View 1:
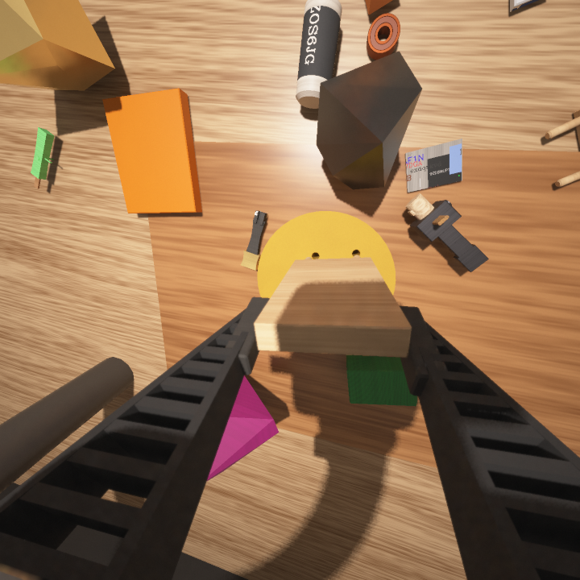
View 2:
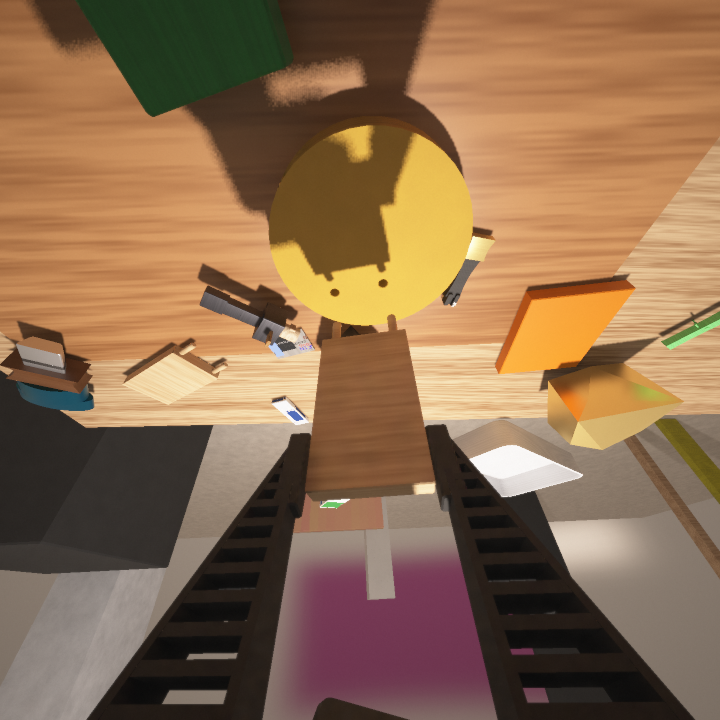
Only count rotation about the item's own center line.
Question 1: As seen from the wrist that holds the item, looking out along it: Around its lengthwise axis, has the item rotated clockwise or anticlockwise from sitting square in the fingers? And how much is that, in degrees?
Anticlockwise, 3.6°
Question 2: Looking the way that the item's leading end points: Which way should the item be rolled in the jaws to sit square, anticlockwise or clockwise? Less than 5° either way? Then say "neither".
neither
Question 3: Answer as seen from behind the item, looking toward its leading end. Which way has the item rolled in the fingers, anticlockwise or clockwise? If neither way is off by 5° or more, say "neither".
neither
